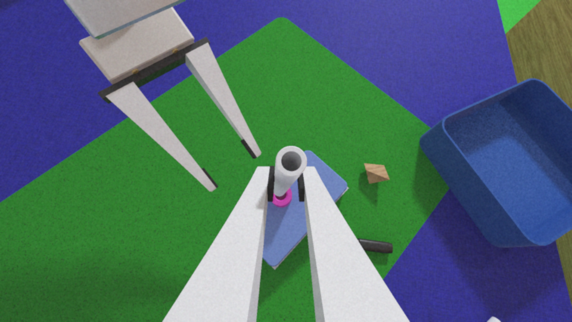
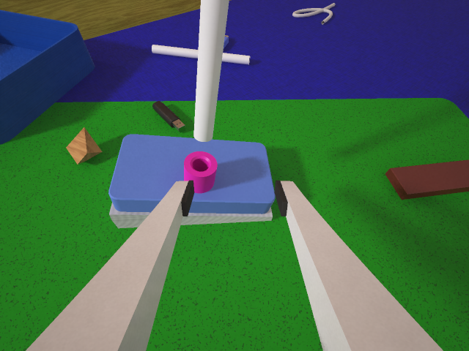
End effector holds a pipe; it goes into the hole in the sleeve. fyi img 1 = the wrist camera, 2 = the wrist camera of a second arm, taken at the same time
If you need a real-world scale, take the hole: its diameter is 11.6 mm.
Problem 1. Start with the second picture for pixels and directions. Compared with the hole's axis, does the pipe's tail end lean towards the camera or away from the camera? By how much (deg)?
Away, 7 degrees
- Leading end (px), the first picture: (279, 190)
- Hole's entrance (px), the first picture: (280, 194)
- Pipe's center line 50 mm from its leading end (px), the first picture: (281, 184)
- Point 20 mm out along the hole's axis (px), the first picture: (279, 191)
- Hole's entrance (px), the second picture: (200, 163)
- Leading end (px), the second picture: (203, 136)
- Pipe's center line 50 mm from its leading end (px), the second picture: (210, 49)
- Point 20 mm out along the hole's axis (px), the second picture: (202, 143)
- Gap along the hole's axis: 26.2 mm
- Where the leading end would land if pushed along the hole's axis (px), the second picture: (200, 163)
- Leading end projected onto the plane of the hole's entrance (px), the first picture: (280, 194)
